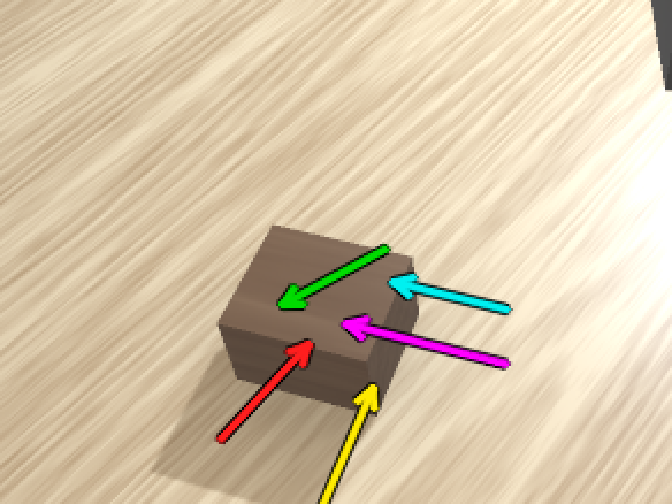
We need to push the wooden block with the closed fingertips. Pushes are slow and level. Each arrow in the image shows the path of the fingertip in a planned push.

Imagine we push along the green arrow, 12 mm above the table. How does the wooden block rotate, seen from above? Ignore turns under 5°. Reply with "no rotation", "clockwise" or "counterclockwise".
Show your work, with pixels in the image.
The push goes from (385, 249) to (282, 304).
In the image, it goes mostly left.
The center of mass is at (323, 318). Projected to the push's height, it's at (325, 325).
The push's line passes above the center of mass.
Pushing left, above the center of mass, turns it counterclockwise.
Answer: counterclockwise
